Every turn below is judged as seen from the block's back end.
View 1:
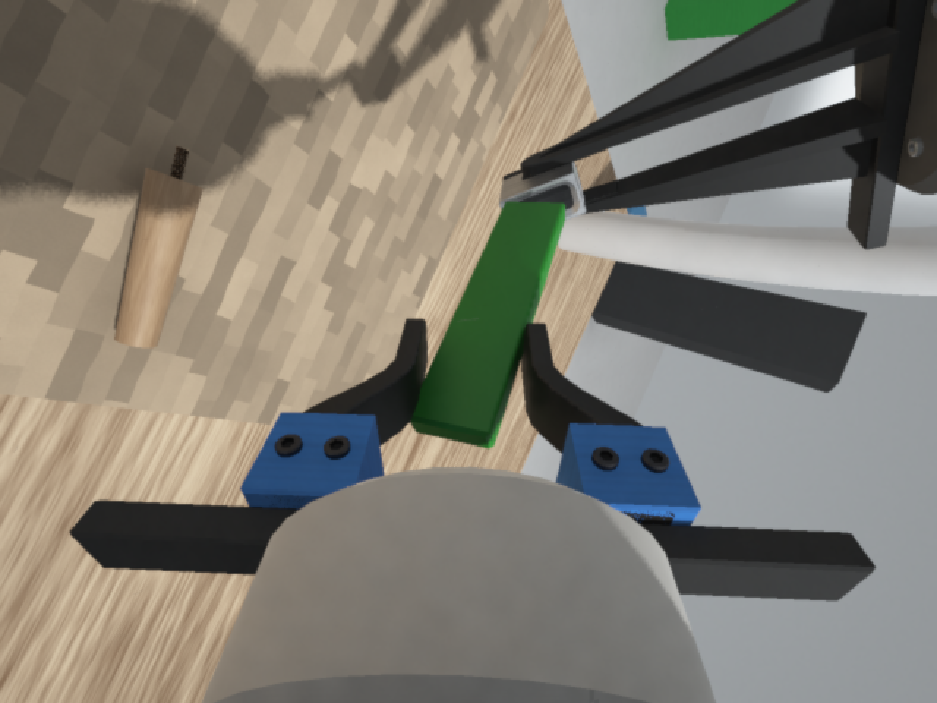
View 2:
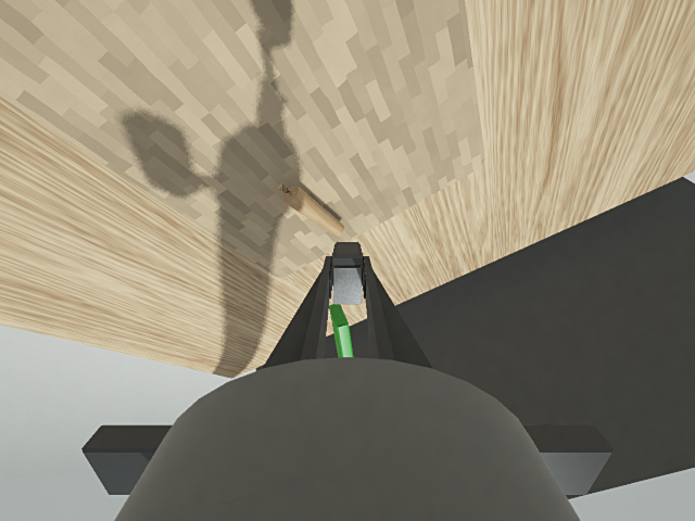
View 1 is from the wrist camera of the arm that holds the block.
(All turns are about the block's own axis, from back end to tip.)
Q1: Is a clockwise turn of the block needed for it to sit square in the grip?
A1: Yes
